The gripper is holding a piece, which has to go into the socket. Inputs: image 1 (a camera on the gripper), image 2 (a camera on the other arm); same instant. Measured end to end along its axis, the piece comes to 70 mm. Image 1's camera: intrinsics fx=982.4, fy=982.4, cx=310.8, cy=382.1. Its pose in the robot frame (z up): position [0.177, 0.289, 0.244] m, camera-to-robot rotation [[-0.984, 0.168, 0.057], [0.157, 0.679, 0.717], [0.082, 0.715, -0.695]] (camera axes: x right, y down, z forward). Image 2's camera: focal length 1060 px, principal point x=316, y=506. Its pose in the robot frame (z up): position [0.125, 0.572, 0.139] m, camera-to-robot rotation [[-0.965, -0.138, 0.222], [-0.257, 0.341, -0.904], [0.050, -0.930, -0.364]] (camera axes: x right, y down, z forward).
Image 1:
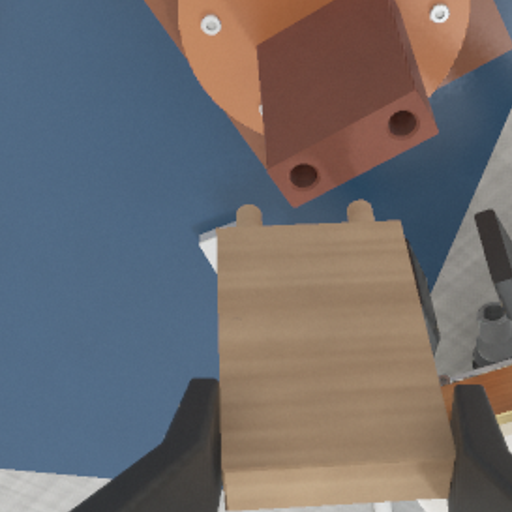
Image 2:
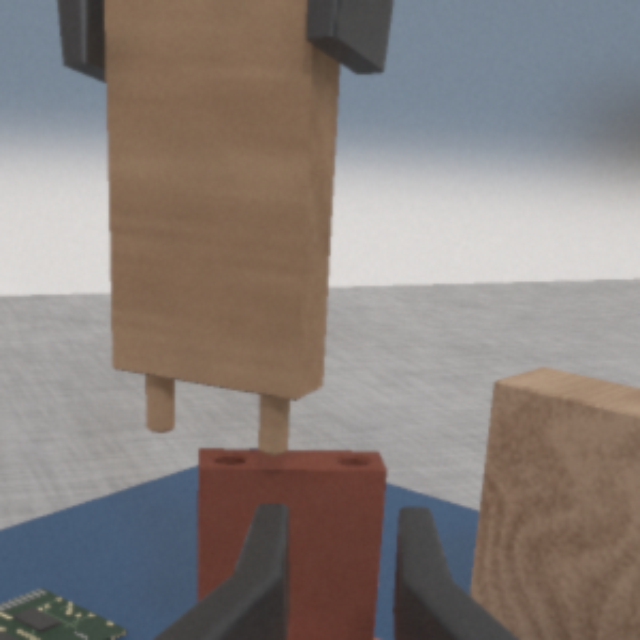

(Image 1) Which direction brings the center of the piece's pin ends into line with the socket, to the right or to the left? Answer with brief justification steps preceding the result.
Tip at x=304, y=210, socket at x=352, y=151
Gap along the axis ≈ 4.6 mm
Pushed straight in, it lands at x=302, y=197
Its miss has a component of 56.5 px to the left
Scale that way ≈ 4.99 px/mm
Offset = 56.5 / 4.99 = 11.3 mm
Answer: Right
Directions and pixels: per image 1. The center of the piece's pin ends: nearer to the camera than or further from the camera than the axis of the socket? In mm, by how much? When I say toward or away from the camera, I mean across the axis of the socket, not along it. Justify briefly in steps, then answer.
Image 1: tip at x=304, y=210, socket at x=352, y=151
Image 2: tip at x=215, y=440, socket at x=291, y=459
Let g be the gap along the axis, d the offset away from image 1's camera, and s the offset to the right in image 1
s ≈ -11.3 mm
In image 1 it looks 9.3 mm out along the axis: 0.55 g + 0.83 d + 0.04 s = 9.3
In image 2 it looks 2.7 mm out along the axis: 0.95 g - 0.31 d - 0.09 s = 2.7
Solving: g = 4.6 mm, d = 8.7 mm
Answer: Further, 8.7 mm
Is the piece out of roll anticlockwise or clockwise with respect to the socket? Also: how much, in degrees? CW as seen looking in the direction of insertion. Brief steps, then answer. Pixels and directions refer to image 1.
Across its tip, its midline runs from x=236, y=213 to x=371, y=208
Matched to the socket, that would run from x=246, y=240 to x=363, y=180
So it's rolled about 30° clockwise
Answer: Clockwise, 30 deg
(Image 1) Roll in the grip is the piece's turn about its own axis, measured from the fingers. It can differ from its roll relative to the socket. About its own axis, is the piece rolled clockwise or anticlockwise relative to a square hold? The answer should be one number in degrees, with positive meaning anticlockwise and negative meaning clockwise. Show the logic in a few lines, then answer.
Across its tip, its midline runs from x=236, y=213 to x=371, y=208
Square in the fingers, that would run from x=236, y=214 to x=371, y=207
So it's rolled about 1° clockwise
Answer: -1
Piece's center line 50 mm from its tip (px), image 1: x=327, y=390
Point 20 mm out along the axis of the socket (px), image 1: x=364, y=212
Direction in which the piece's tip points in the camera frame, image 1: [-0.08, -0.71, 0.69]
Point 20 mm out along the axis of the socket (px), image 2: x=296, y=349
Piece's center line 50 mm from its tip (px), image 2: x=220, y=133
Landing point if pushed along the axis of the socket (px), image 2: x=215, y=465
